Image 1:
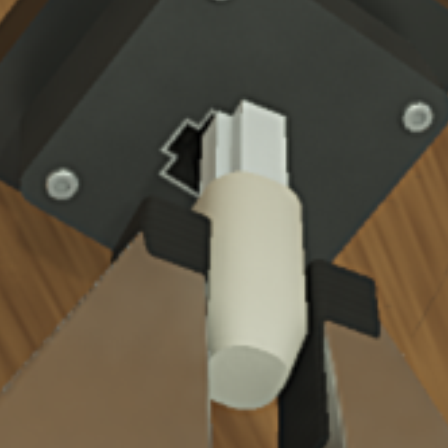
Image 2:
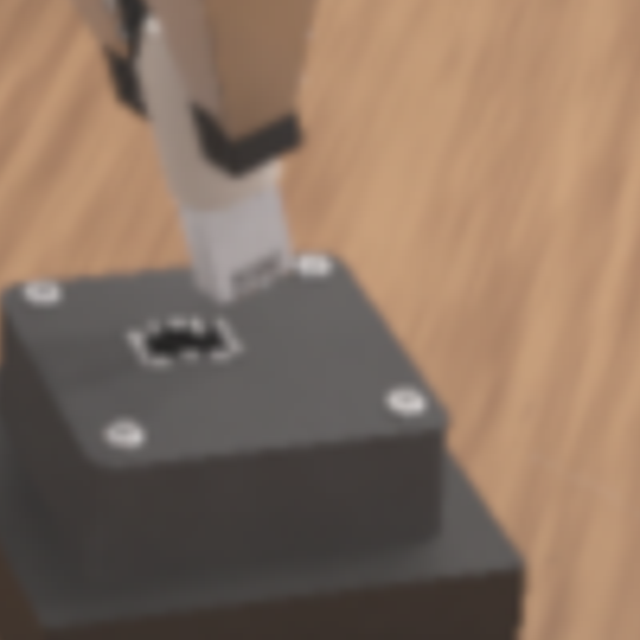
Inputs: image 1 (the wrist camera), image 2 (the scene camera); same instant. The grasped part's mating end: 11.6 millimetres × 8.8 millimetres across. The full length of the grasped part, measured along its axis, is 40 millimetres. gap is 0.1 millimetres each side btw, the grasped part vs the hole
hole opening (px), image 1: [206, 154]
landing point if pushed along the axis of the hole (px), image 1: [235, 107]
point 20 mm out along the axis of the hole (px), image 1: [228, 232]
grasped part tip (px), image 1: [245, 136]
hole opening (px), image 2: [184, 343]
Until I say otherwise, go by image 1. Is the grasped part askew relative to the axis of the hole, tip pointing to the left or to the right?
right
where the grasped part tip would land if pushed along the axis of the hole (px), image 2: [243, 333]
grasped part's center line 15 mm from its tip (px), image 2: [224, 182]
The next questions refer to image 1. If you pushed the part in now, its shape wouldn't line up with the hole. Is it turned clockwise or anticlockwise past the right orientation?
It's turned anticlockwise past it.
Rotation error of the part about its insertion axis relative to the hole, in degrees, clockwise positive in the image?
-14
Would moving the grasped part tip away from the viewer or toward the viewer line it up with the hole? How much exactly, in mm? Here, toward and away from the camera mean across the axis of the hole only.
away, 5.9 mm
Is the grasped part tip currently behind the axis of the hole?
no
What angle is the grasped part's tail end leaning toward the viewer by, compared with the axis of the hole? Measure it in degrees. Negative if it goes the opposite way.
-7
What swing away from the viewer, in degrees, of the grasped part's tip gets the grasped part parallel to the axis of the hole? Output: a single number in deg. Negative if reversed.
+7
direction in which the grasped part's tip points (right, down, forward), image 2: [0.14, 0.84, 0.53]
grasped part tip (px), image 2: [246, 278]
